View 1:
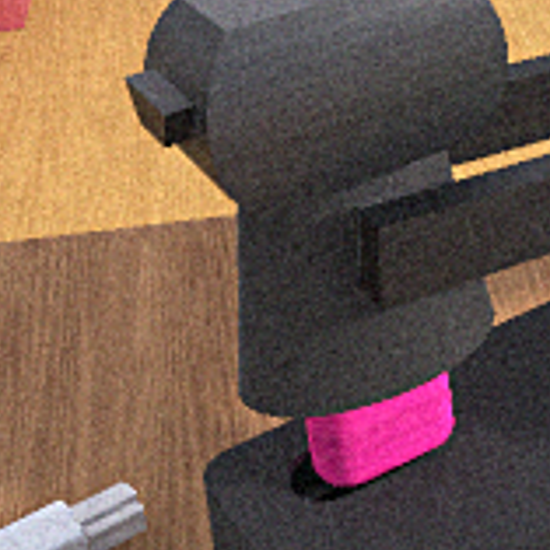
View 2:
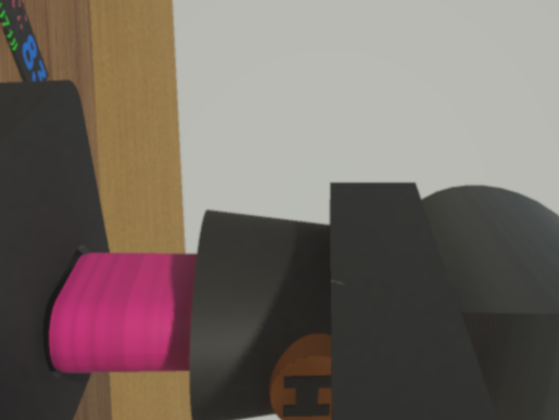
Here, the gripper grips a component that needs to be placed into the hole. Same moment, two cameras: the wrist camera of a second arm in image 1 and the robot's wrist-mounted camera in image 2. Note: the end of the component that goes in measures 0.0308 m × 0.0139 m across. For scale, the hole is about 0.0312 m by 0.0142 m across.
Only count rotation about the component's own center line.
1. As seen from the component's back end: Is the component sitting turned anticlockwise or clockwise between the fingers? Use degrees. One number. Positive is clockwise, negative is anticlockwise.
0
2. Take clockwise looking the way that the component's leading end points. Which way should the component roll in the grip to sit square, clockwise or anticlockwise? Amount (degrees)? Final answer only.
0°
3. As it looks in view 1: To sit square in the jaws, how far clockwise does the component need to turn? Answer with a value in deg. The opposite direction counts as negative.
0
